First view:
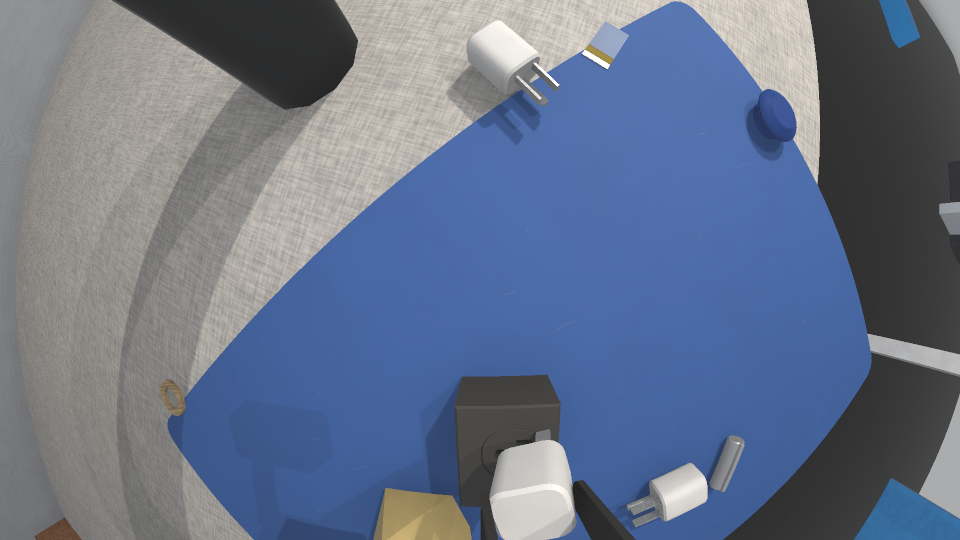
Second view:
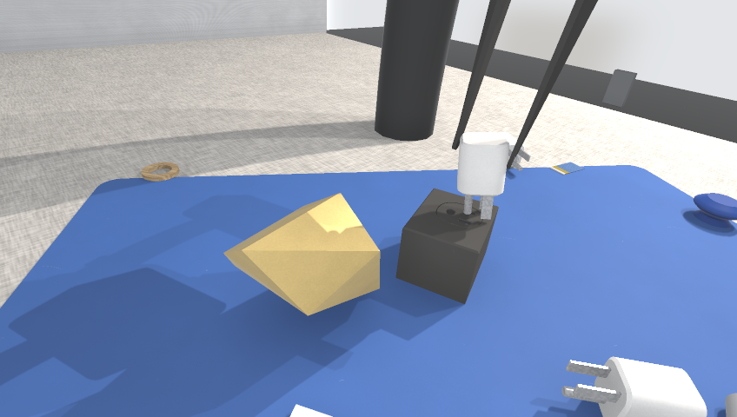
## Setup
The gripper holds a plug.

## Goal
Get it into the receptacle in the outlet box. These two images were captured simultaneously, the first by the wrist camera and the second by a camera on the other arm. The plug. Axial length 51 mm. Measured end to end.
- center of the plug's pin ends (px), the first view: [535, 445]
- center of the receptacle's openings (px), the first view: [513, 454]
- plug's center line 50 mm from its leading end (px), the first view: [532, 516]
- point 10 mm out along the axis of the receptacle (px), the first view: [514, 466]
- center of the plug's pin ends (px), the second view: [476, 213]
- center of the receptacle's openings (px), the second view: [459, 214]
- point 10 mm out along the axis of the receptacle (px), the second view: [462, 201]
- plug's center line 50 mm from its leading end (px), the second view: [484, 140]
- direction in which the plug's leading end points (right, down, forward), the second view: [0.05, 0.88, 0.48]
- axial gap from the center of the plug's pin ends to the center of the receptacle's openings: 1 mm
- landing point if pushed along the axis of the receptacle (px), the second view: [476, 215]
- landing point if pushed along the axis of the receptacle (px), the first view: [535, 444]

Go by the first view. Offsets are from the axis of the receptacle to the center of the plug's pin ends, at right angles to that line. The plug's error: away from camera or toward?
Toward the camera.

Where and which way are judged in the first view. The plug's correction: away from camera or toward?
Away from the camera.

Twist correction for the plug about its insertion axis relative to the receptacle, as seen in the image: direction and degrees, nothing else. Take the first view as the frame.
clockwise 16°

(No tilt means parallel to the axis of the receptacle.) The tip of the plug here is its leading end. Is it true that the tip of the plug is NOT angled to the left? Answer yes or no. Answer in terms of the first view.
yes

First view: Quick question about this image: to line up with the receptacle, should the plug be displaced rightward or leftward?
It should be displaced leftward.

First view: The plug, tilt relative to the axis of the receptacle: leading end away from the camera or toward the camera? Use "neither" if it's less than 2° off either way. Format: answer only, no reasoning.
neither

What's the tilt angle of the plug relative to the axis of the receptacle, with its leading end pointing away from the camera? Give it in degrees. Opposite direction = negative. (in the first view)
2

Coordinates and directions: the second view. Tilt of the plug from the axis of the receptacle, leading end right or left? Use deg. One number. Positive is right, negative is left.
7

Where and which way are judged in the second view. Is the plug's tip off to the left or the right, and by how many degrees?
The right, 7°
